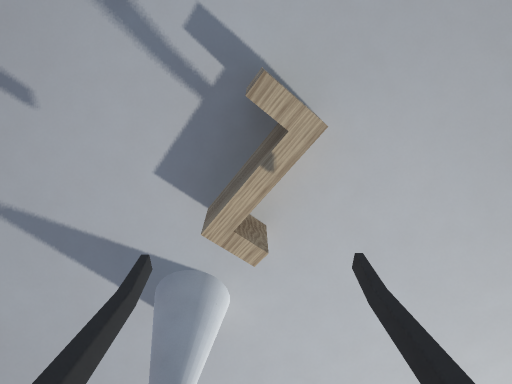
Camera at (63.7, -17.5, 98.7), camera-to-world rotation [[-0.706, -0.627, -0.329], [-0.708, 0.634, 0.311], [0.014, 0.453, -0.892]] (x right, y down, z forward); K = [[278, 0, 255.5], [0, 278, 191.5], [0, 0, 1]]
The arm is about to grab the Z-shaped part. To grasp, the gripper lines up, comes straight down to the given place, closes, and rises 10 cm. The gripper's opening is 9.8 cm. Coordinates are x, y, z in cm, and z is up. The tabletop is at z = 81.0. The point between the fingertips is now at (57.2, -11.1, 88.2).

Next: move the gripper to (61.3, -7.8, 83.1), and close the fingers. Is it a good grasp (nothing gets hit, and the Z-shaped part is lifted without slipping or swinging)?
No

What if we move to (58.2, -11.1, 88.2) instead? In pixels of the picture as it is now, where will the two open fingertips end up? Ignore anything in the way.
(134, 251) and (341, 250)

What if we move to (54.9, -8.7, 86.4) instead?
(170, 284) and (334, 283)
